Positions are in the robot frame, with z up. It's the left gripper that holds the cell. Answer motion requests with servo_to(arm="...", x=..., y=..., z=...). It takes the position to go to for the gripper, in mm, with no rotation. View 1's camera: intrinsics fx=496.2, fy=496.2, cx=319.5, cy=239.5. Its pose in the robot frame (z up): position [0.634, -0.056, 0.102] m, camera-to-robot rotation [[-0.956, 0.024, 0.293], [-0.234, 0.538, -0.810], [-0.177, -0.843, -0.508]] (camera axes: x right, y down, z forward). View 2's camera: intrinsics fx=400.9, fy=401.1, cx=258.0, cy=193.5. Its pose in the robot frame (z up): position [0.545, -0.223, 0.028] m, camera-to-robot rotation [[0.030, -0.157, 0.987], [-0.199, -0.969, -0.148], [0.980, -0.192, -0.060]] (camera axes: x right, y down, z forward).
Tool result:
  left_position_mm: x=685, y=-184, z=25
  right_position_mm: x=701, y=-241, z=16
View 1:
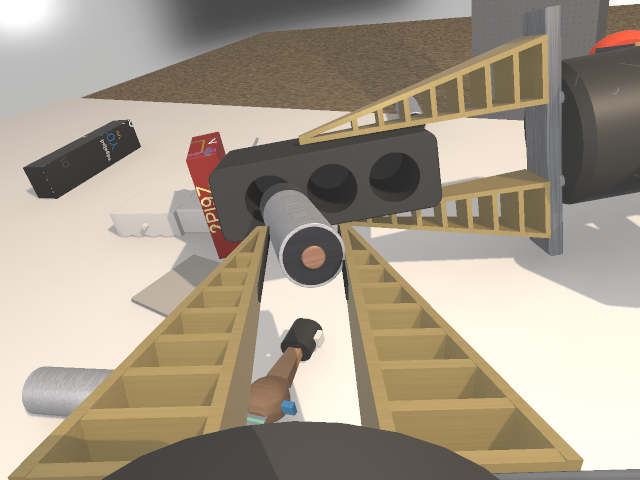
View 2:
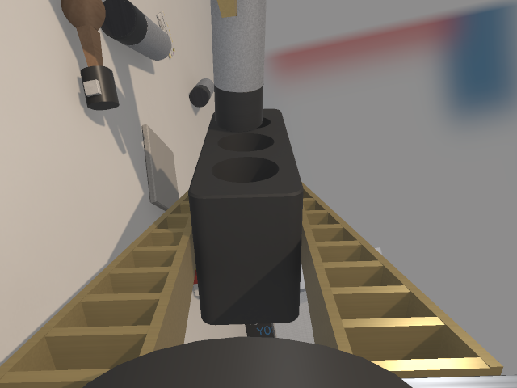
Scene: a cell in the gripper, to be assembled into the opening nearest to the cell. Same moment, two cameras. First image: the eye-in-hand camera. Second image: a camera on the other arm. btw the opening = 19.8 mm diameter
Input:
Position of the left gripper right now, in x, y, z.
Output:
x=685, y=-184, z=25
